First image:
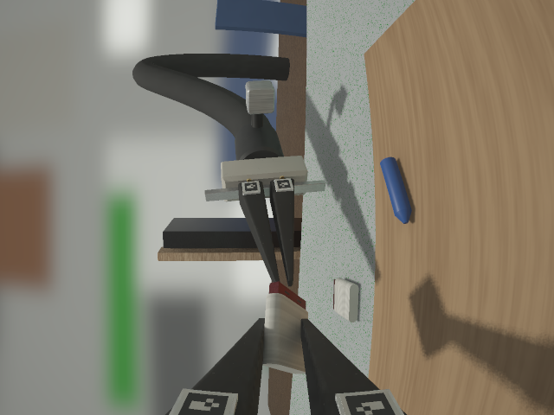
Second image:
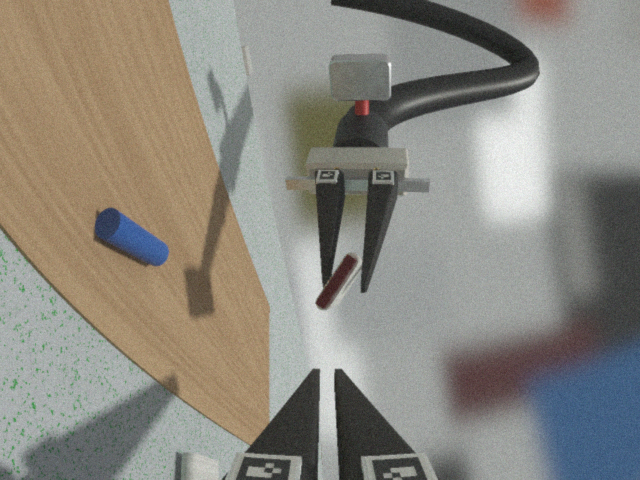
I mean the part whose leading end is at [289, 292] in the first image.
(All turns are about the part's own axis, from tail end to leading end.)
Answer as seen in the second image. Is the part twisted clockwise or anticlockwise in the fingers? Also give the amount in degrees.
31° clockwise
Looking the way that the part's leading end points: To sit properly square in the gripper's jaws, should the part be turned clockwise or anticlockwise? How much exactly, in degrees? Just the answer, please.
31° clockwise
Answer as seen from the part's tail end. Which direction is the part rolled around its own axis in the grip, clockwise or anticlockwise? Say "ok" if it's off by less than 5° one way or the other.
anticlockwise
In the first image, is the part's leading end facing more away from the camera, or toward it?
away
